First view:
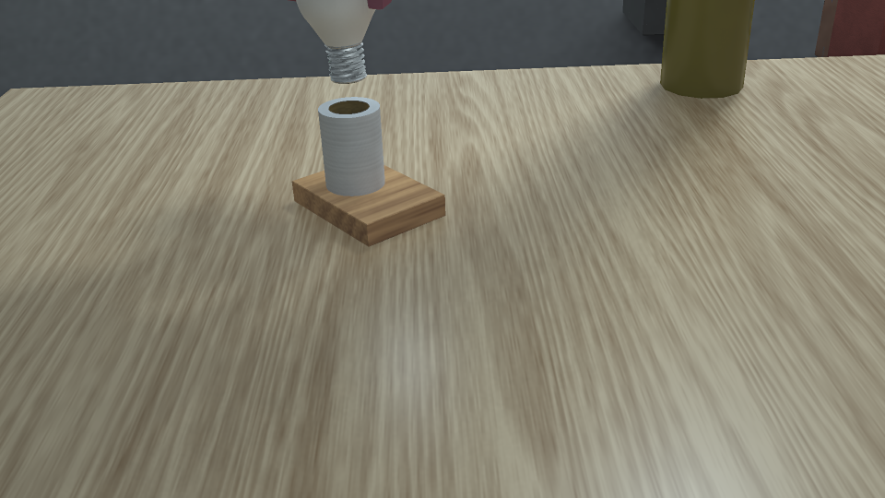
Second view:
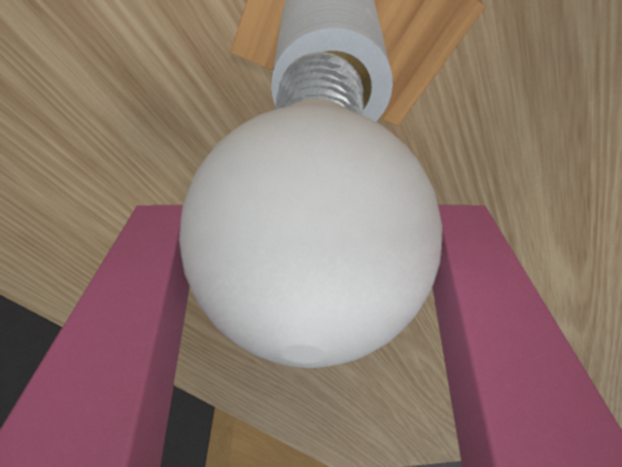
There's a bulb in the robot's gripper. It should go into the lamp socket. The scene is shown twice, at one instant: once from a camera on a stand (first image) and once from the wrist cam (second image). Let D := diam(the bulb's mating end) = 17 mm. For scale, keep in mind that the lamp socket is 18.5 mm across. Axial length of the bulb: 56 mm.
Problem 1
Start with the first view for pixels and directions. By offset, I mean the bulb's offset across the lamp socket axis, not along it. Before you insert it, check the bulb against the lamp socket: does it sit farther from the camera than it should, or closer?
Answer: Farther
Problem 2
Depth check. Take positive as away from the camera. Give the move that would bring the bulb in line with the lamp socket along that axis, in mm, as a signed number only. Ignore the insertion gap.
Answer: -7
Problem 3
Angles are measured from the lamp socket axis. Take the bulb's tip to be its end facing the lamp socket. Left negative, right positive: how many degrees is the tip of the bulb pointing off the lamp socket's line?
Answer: 3°
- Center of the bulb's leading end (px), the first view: (348, 78)
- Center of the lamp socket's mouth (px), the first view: (349, 107)
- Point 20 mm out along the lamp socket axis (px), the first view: (345, 63)
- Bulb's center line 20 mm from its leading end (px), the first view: (342, 34)
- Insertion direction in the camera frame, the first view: [0.03, 0.87, 0.49]
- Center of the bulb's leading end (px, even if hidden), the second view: (320, 90)
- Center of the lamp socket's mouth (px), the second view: (331, 90)
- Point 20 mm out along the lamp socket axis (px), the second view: (333, 142)
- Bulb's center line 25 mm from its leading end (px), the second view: (315, 174)
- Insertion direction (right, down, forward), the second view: [0.01, -0.75, 0.66]
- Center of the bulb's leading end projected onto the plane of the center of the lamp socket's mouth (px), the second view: (320, 64)
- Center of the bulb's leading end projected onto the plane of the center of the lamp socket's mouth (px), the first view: (350, 102)
